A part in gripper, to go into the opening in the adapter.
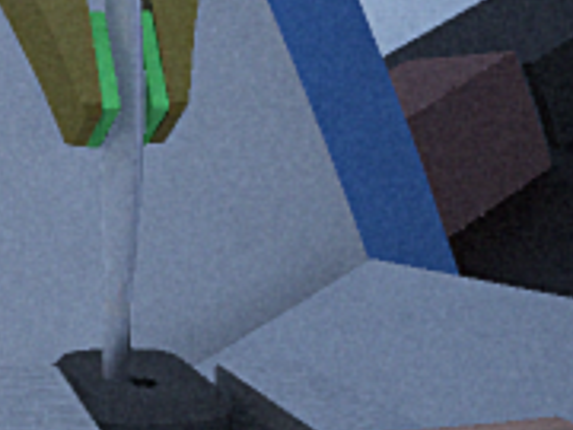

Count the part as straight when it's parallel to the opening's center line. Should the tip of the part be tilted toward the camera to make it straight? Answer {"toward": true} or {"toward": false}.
{"toward": true}
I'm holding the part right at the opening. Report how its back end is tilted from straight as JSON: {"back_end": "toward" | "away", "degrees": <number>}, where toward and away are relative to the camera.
{"back_end": "toward", "degrees": 5.1}
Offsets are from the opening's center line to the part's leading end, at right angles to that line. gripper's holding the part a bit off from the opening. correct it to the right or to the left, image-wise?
to the right
